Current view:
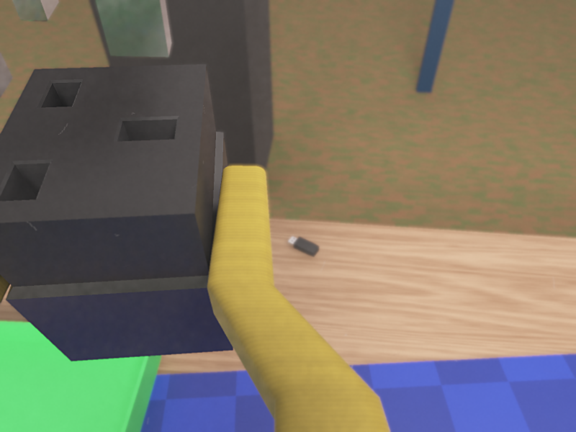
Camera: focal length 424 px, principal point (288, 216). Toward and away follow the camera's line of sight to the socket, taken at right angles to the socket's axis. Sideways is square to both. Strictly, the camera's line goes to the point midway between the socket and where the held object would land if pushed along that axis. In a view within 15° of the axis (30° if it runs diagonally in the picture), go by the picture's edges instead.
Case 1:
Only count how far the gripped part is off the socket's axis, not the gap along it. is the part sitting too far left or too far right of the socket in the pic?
too far right

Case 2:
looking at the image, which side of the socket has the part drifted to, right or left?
right

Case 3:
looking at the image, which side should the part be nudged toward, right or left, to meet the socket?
left

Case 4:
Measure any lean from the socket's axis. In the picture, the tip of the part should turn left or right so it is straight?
right

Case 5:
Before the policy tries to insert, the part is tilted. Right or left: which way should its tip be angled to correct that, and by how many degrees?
Right, 3.2 degrees

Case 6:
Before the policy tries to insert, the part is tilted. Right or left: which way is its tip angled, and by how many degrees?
Left, 3.2 degrees
